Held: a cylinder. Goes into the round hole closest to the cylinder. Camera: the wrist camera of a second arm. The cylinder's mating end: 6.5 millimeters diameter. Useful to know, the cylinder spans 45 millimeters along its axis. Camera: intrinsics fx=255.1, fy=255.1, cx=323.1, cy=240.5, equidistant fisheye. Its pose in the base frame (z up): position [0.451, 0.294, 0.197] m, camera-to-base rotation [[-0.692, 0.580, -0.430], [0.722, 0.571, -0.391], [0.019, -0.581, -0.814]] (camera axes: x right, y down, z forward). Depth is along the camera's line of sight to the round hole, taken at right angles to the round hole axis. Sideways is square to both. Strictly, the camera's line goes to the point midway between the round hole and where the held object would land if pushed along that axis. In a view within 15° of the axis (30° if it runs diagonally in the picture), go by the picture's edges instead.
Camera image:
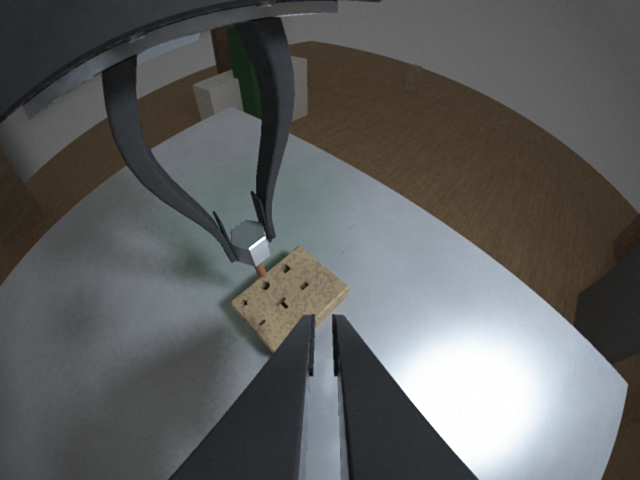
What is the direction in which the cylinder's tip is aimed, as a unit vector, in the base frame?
[0.00, -0.01, -1.00]
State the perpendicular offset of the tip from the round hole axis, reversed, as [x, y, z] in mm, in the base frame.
[-0.4, -3.9, 0.0]
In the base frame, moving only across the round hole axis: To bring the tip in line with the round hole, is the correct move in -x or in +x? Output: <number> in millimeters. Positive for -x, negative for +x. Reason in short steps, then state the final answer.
Move right ≈ -1.0 mm, along [-0.94, 0.34, 0.00]
Move away from the camera ≈ 3.8 mm, along [-0.34, -0.94, 0.00]
x: -1.0 × -0.94 + 3.8 × -0.34 = -0.4 mm
Answer: 0.4
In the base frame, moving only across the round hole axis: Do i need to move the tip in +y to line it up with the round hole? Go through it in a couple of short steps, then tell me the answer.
Move right ≈ -1.0 mm, along [-0.94, 0.34, 0.00]
Move away from the camera ≈ 3.8 mm, along [-0.34, -0.94, 0.00]
y: -1.0 × 0.34 + 3.8 × -0.94 = -3.9 mm
Answer: No
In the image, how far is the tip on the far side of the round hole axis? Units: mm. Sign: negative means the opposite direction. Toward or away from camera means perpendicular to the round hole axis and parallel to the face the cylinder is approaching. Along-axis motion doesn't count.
-3.8
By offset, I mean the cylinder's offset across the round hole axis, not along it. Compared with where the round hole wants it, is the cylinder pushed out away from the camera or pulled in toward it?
Pulled in
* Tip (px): (261, 273)
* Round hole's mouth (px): (265, 285)
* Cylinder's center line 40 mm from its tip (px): (249, 238)
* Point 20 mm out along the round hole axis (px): (260, 273)
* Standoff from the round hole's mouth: 25.5 mm
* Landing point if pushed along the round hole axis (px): (268, 289)
